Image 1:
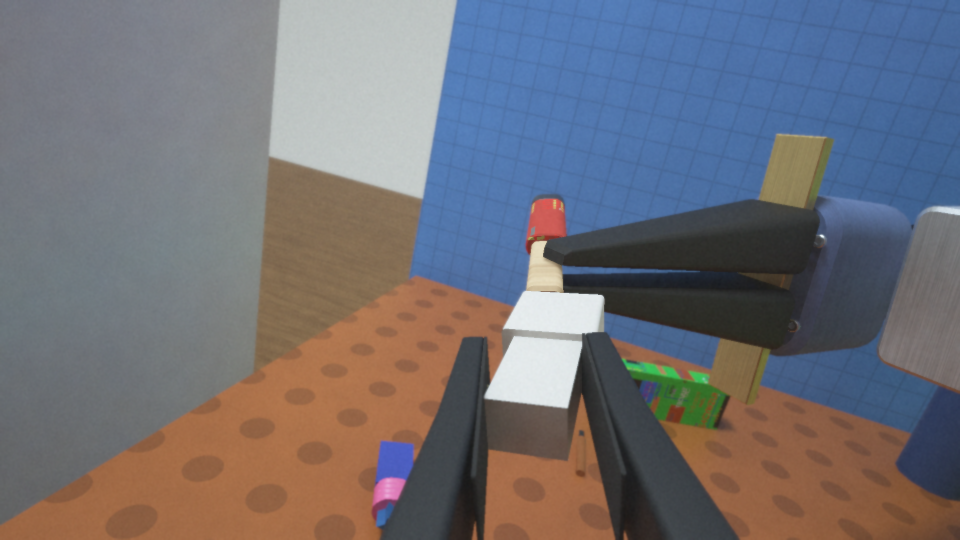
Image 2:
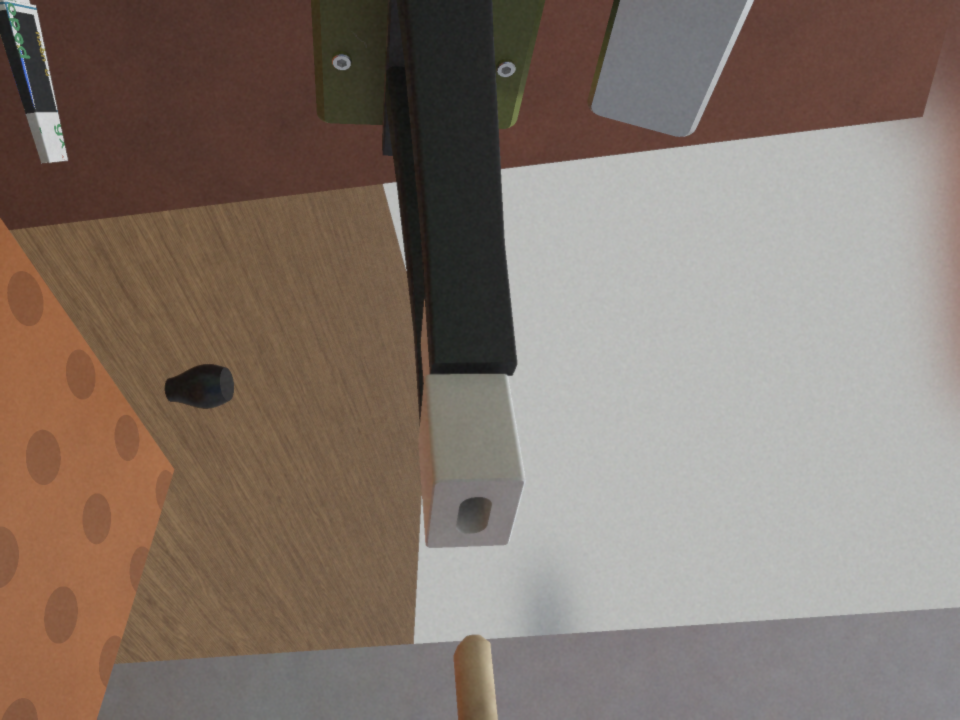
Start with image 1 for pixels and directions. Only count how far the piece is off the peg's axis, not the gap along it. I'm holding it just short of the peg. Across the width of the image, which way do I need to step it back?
To the left.
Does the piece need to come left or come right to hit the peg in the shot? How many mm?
Left, 4.8 mm
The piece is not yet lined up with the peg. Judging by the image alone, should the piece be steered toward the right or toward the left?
Toward the left
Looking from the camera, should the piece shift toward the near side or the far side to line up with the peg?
Far side
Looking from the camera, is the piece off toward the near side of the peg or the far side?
Near side
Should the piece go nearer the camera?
No
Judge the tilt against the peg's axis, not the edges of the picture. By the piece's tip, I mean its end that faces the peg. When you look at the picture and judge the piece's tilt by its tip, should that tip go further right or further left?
The tip should go further left.
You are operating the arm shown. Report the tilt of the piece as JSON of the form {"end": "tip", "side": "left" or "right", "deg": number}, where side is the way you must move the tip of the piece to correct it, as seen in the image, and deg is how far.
{"end": "tip", "side": "left", "deg": 9.2}
